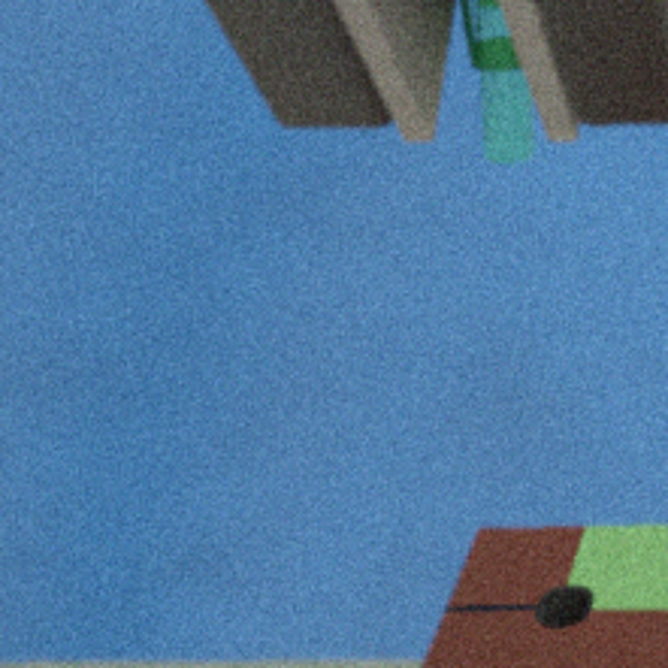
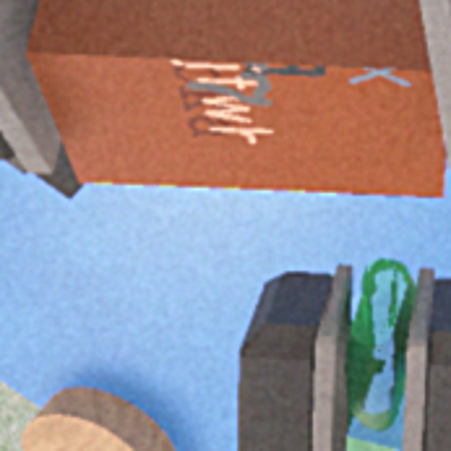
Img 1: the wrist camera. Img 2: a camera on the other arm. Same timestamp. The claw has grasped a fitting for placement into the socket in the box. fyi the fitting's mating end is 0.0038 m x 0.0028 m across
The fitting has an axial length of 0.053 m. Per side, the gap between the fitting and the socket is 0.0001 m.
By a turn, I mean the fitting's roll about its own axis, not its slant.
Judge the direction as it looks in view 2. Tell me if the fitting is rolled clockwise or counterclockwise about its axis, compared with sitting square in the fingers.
clockwise

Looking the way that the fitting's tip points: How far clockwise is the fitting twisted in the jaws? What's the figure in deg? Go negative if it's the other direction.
-12.0

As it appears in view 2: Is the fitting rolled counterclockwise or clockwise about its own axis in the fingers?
clockwise
